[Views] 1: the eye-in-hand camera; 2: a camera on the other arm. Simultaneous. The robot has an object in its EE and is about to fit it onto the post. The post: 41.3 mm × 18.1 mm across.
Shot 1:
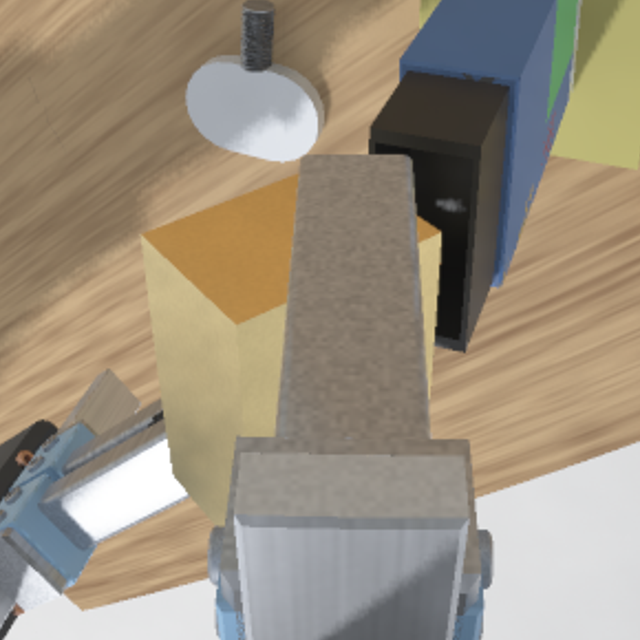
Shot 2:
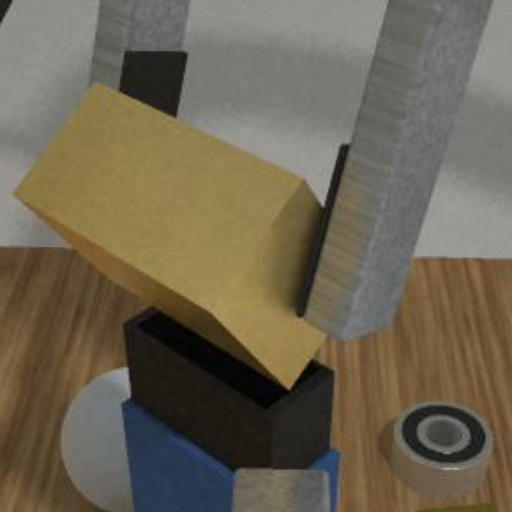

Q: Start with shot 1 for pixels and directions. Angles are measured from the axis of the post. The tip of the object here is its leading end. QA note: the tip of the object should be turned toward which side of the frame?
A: Left
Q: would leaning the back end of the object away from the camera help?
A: no
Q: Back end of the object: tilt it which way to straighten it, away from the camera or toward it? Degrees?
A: Toward the camera, 12°
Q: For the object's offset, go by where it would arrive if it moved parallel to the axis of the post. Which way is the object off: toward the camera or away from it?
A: Away from the camera, 2.6 mm.
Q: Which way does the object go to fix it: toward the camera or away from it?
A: Toward the camera, 2.6 mm.
